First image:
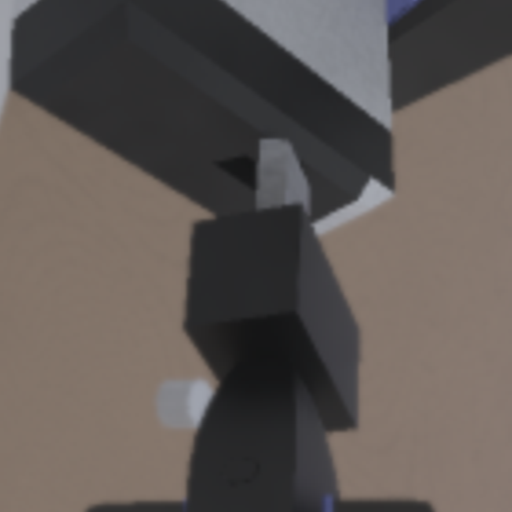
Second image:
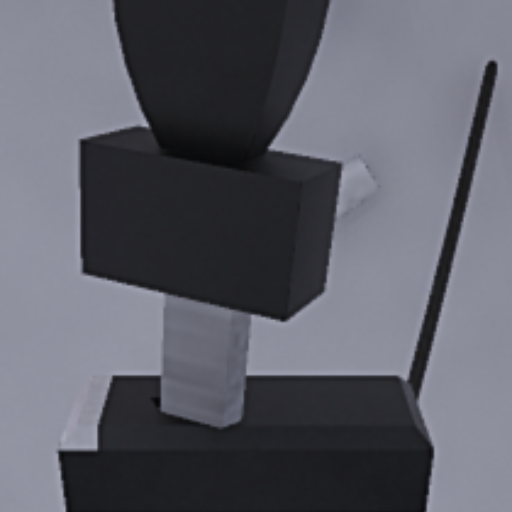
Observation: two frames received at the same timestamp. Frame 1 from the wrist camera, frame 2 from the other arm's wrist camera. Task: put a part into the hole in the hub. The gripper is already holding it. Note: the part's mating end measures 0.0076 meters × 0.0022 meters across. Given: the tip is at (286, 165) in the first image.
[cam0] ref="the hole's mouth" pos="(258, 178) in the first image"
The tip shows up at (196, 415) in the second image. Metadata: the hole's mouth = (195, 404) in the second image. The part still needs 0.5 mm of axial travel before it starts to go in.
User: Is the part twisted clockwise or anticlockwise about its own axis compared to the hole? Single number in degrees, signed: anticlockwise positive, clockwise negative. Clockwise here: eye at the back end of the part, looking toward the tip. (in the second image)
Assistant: -24
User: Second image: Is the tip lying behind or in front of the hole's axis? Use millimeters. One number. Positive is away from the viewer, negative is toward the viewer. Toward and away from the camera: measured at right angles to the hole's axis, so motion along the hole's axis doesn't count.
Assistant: -3
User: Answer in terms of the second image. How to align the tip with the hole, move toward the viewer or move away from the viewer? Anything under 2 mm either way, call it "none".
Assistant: Away
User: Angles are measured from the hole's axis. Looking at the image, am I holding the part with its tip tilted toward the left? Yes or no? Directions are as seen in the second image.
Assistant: Yes
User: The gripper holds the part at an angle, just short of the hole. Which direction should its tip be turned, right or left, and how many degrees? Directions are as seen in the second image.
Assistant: Right, 5 degrees
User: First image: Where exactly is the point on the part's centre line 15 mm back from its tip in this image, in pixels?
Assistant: (278, 316)
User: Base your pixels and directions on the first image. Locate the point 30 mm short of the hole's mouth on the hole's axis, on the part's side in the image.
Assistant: (262, 503)
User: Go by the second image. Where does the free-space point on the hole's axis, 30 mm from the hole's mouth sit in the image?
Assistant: (181, 7)
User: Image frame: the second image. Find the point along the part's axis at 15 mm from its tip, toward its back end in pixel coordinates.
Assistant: (207, 236)
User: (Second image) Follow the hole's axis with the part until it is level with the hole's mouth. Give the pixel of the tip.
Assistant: (196, 420)
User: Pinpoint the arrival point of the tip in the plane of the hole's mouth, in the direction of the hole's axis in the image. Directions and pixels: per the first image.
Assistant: (286, 160)
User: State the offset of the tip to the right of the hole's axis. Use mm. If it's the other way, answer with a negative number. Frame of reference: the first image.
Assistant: 2
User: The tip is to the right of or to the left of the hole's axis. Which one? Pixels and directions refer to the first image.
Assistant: Right
